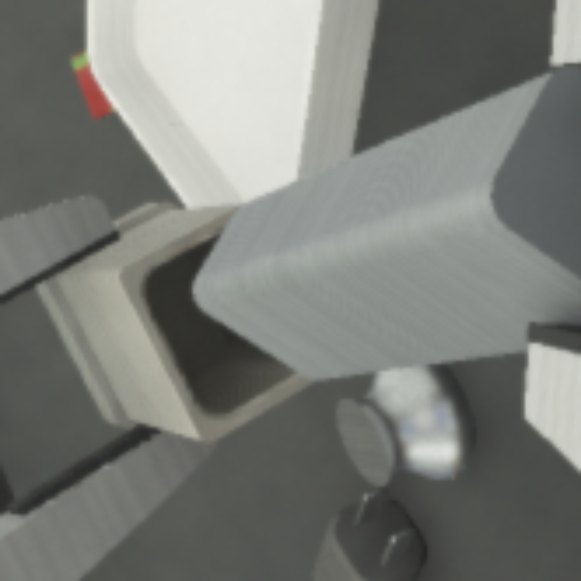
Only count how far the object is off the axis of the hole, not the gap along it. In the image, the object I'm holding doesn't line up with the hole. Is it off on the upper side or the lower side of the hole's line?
upper

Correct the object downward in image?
Yes

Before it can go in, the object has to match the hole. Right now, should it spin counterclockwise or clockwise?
clockwise

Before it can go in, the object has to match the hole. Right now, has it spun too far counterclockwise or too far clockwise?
counterclockwise

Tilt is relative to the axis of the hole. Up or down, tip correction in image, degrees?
Up 6°
